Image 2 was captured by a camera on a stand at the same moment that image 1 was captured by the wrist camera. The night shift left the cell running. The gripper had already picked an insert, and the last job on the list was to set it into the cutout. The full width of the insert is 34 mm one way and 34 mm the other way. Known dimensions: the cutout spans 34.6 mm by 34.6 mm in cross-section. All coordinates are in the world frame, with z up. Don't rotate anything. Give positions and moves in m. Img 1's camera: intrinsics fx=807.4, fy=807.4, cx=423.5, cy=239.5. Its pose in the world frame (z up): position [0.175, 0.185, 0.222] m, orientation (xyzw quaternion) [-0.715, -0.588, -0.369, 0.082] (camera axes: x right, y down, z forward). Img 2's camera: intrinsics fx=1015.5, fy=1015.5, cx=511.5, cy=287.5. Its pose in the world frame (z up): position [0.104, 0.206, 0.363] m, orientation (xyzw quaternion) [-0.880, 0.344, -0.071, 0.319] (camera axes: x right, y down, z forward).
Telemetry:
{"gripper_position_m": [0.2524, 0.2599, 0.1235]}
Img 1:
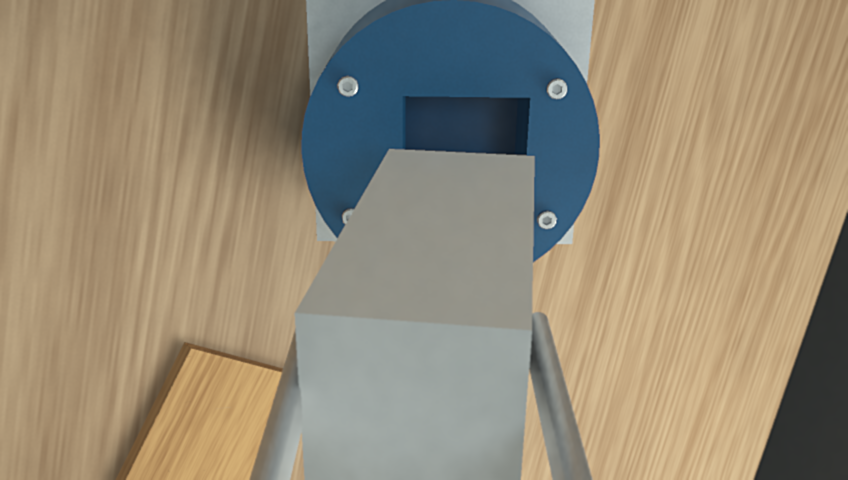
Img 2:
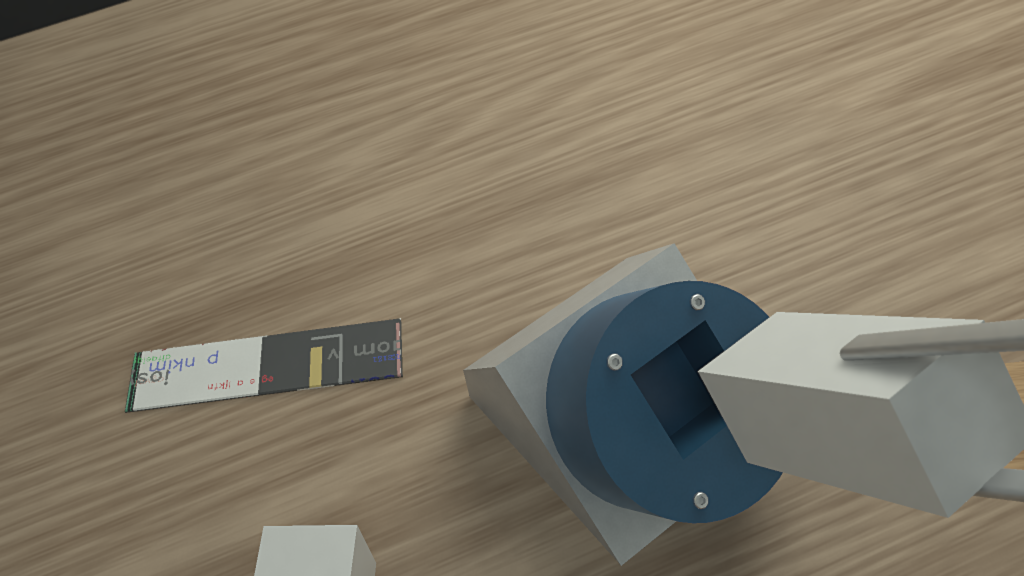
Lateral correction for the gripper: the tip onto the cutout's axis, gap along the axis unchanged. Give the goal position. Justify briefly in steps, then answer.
Now at [0.2524, 0.2599, 0.1235]
Move by [-0.0045, 0.0023, 0.0016]
x: 0.2524 - 0.0045 = 0.2479
y: 0.2599 + 0.0023 = 0.2622
z: 0.1235 + 0.0016 = 0.1251
Answer: [0.2479, 0.2622, 0.1251]
